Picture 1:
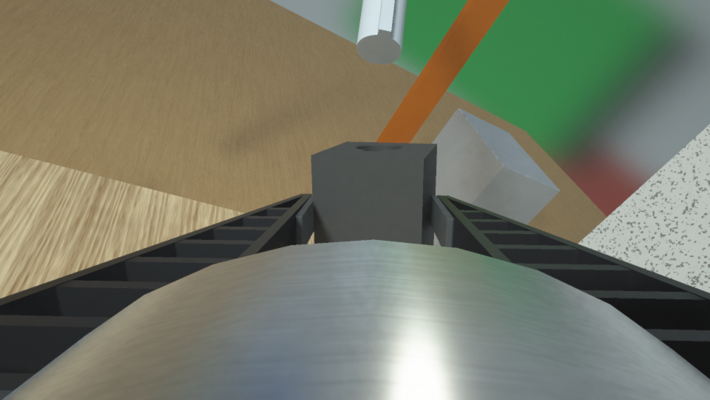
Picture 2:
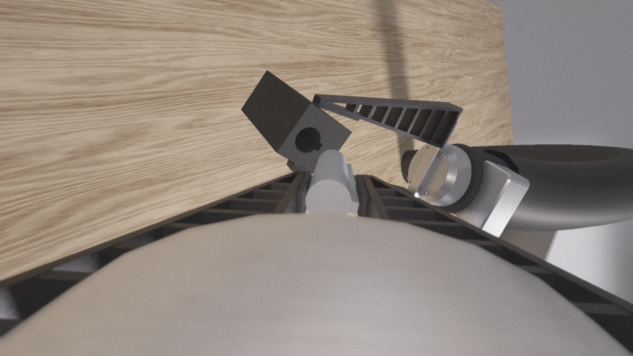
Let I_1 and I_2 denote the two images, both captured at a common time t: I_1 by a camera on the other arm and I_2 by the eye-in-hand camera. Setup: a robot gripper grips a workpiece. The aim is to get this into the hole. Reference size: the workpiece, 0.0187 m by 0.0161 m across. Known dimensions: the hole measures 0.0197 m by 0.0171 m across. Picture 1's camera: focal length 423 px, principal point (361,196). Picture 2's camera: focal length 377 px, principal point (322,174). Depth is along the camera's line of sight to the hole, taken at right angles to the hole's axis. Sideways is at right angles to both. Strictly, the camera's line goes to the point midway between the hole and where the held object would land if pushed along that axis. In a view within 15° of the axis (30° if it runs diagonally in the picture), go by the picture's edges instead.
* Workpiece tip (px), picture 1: (378,50)
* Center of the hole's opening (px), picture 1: (378,146)
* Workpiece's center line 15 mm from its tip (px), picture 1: (382,16)
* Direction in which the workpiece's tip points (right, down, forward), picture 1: [-0.11, 0.94, -0.32]
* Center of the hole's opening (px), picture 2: (307,140)
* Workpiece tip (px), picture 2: (331,163)
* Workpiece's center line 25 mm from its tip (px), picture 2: (331,171)
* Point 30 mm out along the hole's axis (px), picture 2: (329,160)
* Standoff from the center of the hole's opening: 34 mm
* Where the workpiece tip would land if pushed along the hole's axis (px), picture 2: (307,140)
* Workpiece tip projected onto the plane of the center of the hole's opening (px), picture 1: (378,146)
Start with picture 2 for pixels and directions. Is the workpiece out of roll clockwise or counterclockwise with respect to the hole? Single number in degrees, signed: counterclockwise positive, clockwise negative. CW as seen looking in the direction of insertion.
23
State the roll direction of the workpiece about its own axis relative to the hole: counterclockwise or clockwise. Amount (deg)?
23 deg counterclockwise
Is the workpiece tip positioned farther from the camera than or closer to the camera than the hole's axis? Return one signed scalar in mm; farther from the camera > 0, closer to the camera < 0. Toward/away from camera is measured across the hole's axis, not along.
0
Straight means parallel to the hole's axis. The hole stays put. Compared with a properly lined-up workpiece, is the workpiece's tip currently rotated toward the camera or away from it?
The tip is rotated 33° away from the camera.
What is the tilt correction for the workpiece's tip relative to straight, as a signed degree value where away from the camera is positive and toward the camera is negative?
-33°
